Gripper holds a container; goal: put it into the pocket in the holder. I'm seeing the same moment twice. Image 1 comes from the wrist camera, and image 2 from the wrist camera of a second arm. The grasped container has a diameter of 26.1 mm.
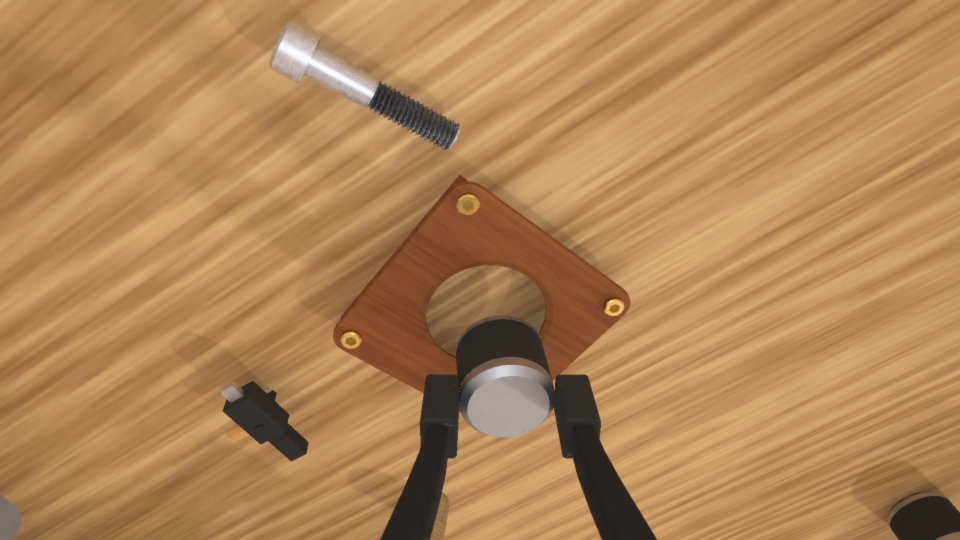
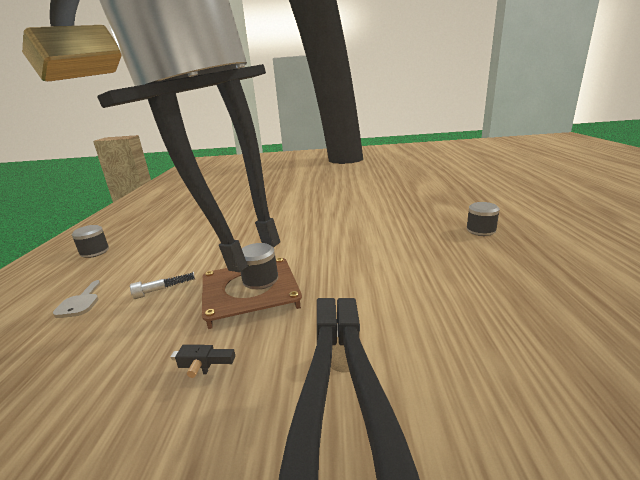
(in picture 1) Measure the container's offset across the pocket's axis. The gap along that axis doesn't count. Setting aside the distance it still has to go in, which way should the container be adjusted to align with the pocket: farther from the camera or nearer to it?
Nearer
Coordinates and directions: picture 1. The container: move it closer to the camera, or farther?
Closer
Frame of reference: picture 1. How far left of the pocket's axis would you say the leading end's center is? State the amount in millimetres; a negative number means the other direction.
-2
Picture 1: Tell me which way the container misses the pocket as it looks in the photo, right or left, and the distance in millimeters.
Right, 2 millimeters
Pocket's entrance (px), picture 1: (486, 318)
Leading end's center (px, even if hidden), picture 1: (498, 346)
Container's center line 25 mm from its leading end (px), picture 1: (508, 404)
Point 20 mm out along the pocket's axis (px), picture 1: (494, 362)
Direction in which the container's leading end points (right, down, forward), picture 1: [-0.08, -0.52, 0.85]
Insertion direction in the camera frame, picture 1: [-0.09, -0.53, 0.85]
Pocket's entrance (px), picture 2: (249, 283)
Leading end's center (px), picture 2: (260, 281)
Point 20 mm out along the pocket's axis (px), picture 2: (245, 259)
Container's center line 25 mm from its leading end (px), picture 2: (255, 251)
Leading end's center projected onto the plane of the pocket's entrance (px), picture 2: (261, 284)
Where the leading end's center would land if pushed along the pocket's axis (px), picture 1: (497, 342)
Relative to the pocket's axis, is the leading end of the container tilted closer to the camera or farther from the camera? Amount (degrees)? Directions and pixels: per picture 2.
0°
